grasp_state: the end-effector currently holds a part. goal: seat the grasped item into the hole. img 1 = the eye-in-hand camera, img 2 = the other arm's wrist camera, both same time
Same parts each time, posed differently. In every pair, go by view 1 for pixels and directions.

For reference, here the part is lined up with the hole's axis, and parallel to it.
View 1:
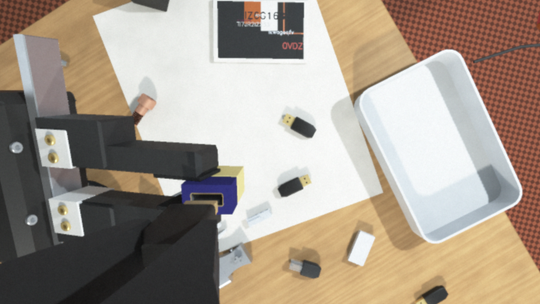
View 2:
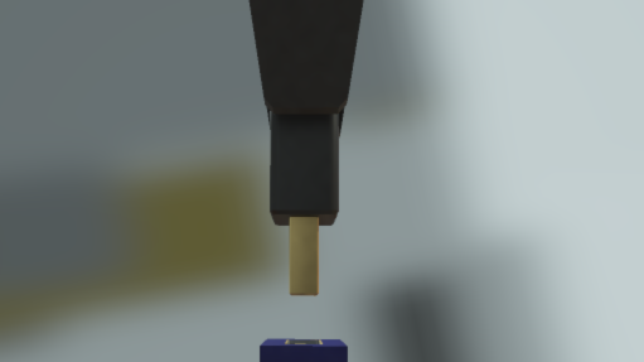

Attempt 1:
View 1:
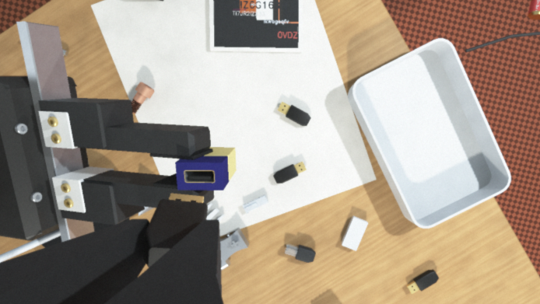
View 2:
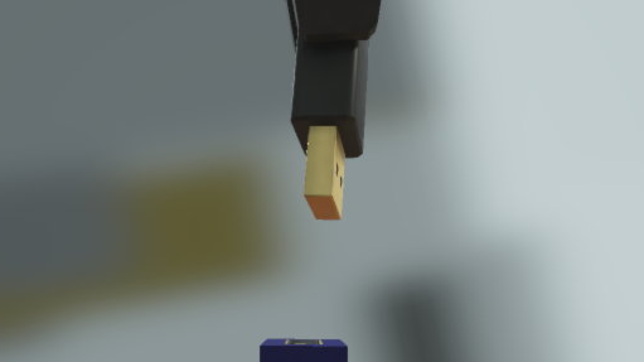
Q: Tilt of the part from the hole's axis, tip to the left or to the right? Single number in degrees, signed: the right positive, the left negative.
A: -10
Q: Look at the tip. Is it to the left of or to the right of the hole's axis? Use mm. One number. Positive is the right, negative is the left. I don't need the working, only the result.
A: +1
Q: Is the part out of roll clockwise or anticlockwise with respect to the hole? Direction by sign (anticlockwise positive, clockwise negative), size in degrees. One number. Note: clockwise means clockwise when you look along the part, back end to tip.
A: -10
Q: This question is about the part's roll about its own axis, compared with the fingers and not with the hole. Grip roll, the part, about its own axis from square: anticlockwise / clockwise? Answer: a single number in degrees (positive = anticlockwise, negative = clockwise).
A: -10
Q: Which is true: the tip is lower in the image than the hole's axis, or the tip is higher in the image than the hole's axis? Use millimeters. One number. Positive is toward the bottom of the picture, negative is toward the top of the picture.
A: +3

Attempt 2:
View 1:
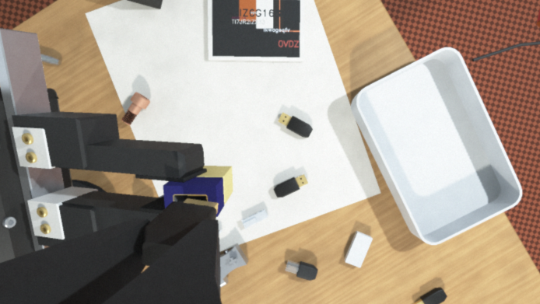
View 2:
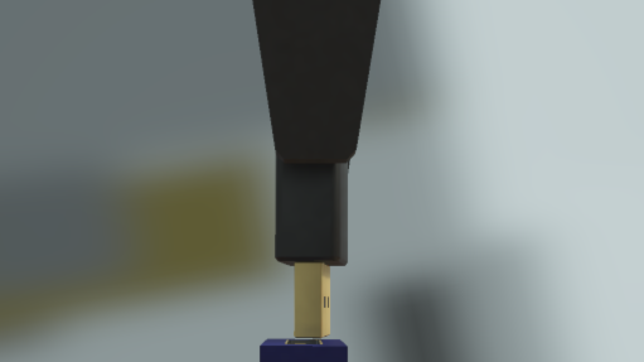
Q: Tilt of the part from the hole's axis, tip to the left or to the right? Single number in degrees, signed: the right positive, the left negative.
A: 0
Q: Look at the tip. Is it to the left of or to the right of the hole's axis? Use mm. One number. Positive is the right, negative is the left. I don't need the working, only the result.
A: +4
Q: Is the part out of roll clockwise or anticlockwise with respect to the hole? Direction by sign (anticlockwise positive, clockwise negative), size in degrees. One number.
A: -8
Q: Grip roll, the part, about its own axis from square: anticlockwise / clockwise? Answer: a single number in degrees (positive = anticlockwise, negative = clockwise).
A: -8
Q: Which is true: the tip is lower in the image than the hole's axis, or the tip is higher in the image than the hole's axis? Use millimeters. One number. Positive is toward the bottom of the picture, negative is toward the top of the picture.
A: +2
